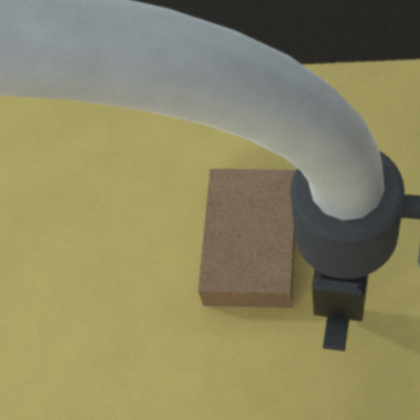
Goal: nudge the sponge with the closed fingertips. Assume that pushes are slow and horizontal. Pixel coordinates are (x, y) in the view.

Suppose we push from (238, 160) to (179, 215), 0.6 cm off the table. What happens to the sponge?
It slides, and turns counterclockwise by about 30° (seen from above).
